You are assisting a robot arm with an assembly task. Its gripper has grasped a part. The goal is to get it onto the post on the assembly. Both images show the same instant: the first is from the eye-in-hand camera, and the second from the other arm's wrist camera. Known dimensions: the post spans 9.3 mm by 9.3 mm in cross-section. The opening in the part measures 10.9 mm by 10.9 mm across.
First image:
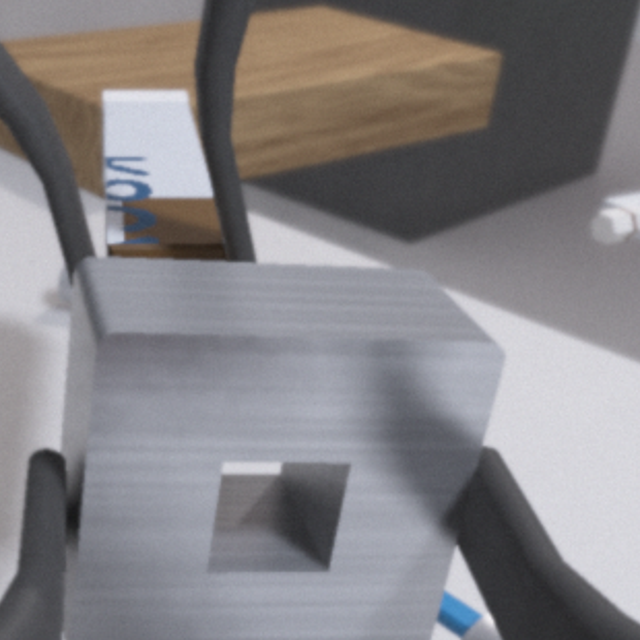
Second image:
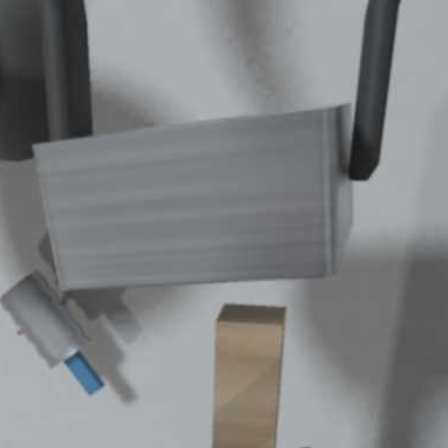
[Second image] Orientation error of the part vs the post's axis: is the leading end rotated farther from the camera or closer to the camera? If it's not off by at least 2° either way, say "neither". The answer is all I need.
neither
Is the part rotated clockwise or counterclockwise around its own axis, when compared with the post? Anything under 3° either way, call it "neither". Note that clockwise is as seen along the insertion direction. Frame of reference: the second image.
clockwise
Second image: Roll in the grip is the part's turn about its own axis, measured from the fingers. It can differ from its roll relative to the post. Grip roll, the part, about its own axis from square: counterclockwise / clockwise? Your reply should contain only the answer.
clockwise
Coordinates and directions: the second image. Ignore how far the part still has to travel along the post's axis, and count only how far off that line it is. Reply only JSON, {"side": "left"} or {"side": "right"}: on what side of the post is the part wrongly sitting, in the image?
{"side": "left"}
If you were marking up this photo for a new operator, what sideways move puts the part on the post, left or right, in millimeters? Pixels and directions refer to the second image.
Right, 5 mm
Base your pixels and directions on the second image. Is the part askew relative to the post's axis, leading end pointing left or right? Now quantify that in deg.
right, 7°
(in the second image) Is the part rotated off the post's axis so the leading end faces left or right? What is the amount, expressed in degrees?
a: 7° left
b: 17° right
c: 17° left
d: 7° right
d
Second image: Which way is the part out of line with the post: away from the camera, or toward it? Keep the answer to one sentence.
It is out of line toward the camera.
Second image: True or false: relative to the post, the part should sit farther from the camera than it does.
True
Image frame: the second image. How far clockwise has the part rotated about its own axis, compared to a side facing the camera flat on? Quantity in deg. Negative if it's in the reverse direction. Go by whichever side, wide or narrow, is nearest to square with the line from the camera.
14
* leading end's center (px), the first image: (234, 424)
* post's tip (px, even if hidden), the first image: (180, 404)
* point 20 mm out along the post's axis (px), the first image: (194, 510)
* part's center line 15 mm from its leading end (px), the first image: (273, 508)
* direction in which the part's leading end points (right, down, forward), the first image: [-0.15, -0.46, 0.87]
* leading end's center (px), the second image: (219, 253)
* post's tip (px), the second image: (252, 313)
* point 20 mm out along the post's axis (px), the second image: (260, 165)
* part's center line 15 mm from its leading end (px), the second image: (209, 134)
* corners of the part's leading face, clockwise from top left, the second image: (55, 291), (144, 238), (353, 223), (337, 278)
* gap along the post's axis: 9 mm
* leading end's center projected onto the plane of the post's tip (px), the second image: (218, 316)
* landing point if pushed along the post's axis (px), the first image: (225, 383)
